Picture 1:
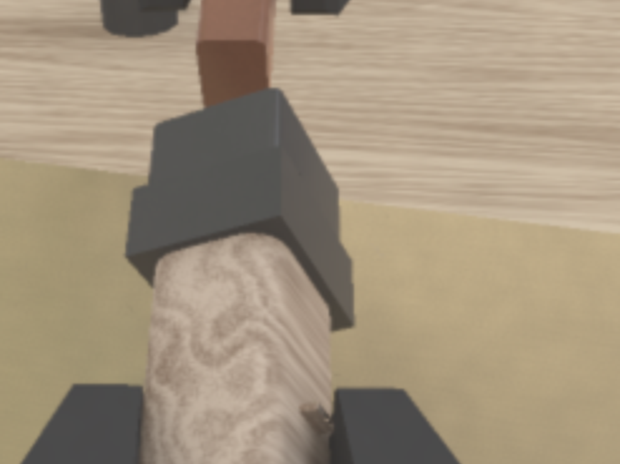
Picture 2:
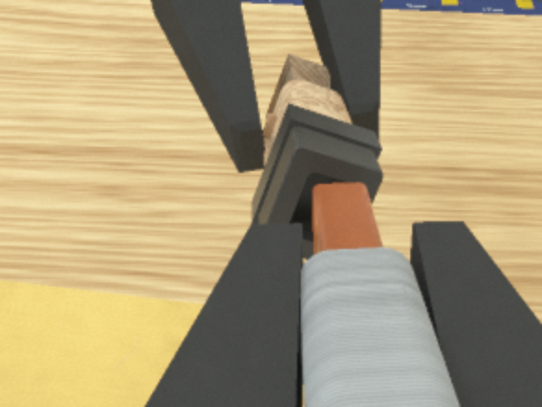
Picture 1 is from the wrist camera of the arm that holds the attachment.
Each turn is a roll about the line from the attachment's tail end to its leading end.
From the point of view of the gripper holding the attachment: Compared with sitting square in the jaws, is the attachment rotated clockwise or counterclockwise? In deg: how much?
28 degrees counterclockwise

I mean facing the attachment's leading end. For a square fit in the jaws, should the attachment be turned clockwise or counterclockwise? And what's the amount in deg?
28 degrees counterclockwise
